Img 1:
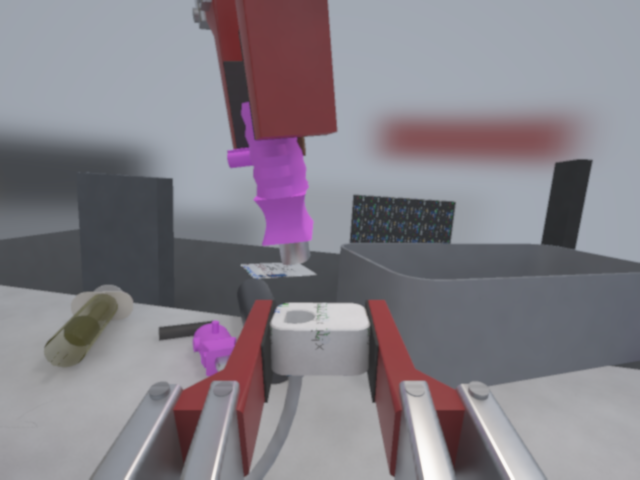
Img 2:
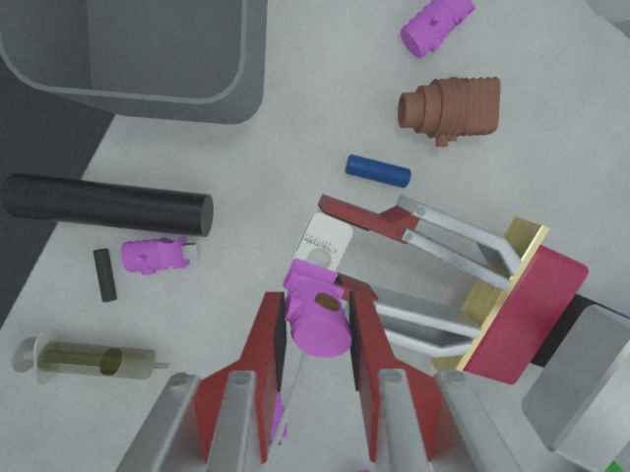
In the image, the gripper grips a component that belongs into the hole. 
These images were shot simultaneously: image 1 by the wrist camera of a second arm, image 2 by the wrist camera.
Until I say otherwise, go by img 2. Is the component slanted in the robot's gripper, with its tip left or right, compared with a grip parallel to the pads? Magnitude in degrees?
Left, 7°

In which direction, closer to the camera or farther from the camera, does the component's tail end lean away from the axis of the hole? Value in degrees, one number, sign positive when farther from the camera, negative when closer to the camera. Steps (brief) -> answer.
Tip at (307, 269)
50 mm back along its center line: (322, 336)
If it were straight, that would be at (304, 315)
The difference has a component of 22.8 px farther from the camera
At about 2.56 px/mm, that's 22.8 / 2.56 = 8.9 mm
Its tail end leans asin(8.9 / 50) = 10° that way, so its tip points closer to the camera
=> 10

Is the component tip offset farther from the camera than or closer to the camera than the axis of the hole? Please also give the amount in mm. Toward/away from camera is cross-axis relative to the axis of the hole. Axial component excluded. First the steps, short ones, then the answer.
Img 2: tip at (307, 269), hole at (319, 260)
Img 1: tip at (293, 258), hole at (296, 315)
Let g be the gap along the axis, d the offset away from img 2's camera, and s the offset to the right in img 2
s ≈ -5.7 mm
In img 2 it looks 4.3 mm out along the axis: 0.3 g + 0.95 d + 0.05 s = 4.3
In img 1 it looks 19.9 mm out along the axis: 0.93 g - 0.11 d - 0.35 s = 19.9
Solving: g = 19.1 mm, d = -1.2 mm
=> Closer, 1.2 mm

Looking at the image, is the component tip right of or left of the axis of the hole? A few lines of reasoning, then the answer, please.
Tip at (307, 269), hole at (319, 260)
Gap along the axis ≈ 19.1 mm
Pushed straight in, it lands at (308, 257)
Its miss has a component of 10.5 px left
Scale that way ≈ 1.83 px/mm
Offset = 10.5 / 1.83 = 5.7 mm
=> Left

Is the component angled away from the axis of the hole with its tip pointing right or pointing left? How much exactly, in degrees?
Left, 8°

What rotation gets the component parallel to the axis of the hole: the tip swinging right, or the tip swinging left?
Right
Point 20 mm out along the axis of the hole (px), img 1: (295, 259)
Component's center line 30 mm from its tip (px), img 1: (280, 173)
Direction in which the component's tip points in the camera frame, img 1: [0.11, 0.93, 0.36]
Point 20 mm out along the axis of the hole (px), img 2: (319, 272)
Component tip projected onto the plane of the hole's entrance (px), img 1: (294, 309)

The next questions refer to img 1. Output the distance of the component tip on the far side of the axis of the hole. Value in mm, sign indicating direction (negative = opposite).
5.8

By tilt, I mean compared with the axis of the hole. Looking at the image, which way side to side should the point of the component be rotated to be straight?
Left

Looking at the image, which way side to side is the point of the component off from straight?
Right
